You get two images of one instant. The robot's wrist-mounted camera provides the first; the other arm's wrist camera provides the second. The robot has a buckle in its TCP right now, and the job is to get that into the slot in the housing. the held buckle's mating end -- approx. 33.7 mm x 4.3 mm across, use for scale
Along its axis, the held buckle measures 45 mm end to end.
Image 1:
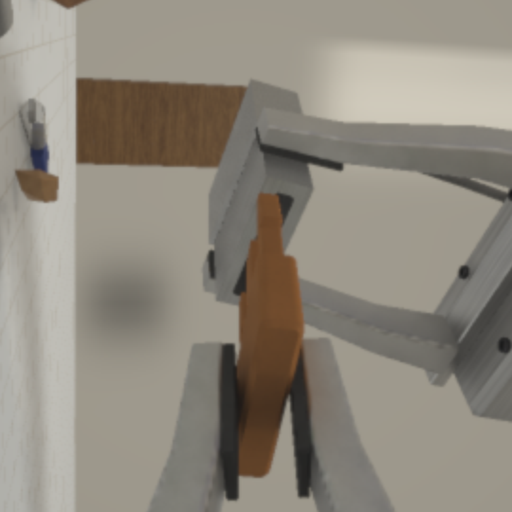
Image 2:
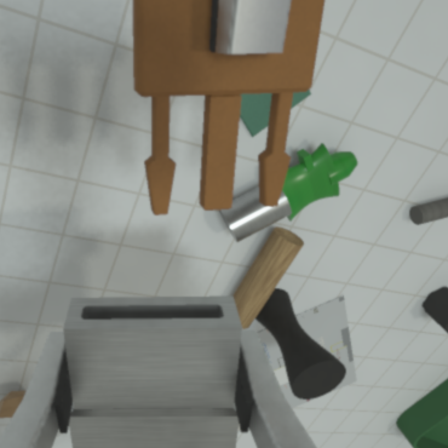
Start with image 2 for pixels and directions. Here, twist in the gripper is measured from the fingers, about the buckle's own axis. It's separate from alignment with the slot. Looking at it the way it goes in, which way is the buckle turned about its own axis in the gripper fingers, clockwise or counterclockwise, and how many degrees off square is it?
11° clockwise
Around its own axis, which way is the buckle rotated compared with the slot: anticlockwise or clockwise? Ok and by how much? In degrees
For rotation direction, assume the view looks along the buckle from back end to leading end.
11 degrees anticlockwise
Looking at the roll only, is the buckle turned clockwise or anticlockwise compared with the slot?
Anticlockwise
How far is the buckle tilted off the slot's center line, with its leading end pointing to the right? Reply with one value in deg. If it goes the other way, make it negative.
-1
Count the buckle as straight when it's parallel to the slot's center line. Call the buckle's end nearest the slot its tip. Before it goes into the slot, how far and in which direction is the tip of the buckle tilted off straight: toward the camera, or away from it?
2° toward the camera
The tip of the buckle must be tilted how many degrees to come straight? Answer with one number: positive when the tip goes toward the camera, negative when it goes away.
-2°
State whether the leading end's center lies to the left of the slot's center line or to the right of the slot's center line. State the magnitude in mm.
14.5 mm right
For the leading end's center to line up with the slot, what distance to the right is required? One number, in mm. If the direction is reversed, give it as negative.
-14.5
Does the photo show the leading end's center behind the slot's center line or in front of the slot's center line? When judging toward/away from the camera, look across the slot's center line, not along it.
Behind
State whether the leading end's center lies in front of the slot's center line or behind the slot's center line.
Behind
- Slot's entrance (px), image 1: (262, 247)
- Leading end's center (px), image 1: (257, 251)
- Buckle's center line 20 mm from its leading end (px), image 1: (260, 310)
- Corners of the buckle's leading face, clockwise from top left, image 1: (258, 192), (278, 194), (257, 305), (239, 303)
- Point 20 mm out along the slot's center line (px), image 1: (267, 297)
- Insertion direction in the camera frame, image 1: [-0.04, -0.56, 0.83]
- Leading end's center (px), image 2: (214, 207)
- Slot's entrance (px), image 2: (152, 311)
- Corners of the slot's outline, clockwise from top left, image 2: (83, 305), (221, 304), (224, 318), (80, 319)
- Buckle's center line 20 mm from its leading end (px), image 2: (221, 121)
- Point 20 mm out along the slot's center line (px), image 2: (151, 240)
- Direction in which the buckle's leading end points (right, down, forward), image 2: [0.01, 0.90, 0.44]
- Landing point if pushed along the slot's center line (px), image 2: (209, 292)
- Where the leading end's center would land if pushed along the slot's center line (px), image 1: (251, 193)
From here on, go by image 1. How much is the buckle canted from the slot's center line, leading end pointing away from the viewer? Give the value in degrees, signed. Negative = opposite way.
+2
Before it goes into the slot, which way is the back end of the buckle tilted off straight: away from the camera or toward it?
The back end is tilted 2° toward the camera.
